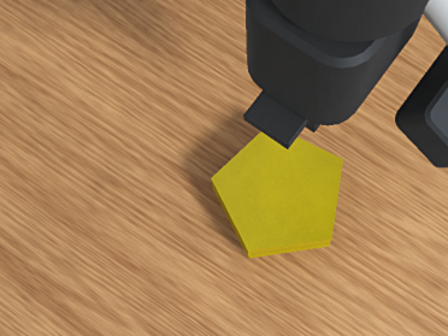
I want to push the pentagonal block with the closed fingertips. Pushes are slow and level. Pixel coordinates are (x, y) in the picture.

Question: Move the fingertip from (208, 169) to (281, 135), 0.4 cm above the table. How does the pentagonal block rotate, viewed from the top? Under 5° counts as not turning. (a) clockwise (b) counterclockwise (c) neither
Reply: a

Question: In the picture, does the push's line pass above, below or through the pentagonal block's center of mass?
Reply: Above it
